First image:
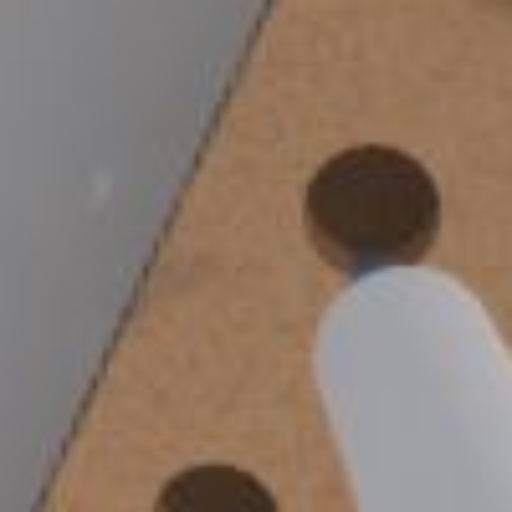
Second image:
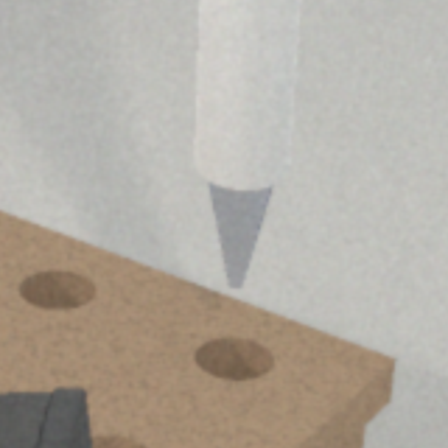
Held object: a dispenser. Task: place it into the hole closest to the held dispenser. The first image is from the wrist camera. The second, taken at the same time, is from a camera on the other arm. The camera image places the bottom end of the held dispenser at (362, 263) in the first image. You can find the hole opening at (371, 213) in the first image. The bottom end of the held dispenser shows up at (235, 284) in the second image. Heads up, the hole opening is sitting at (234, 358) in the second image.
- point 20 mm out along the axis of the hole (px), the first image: (369, 287)
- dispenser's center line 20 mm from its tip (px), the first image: (400, 348)
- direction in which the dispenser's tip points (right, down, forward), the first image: [-0.13, -0.46, 0.88]
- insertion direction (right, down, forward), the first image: [0.02, -0.47, 0.88]
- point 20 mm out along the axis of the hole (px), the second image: (242, 238)
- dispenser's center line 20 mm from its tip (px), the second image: (241, 170)
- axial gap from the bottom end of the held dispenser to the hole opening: 12.1 mm
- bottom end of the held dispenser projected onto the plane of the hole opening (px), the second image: (231, 356)
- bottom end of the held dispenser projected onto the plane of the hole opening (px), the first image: (364, 220)
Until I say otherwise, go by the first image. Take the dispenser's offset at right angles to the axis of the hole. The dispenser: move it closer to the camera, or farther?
Closer
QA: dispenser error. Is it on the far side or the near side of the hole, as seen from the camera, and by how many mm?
Far side, 0.6 mm
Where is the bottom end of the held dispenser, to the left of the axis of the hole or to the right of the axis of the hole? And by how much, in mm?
0.6 mm left
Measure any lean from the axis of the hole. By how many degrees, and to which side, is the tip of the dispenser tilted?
9° to the left
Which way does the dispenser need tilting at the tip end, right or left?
Right
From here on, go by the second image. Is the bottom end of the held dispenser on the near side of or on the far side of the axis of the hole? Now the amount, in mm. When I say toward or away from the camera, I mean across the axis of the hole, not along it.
0.6 mm to the far side
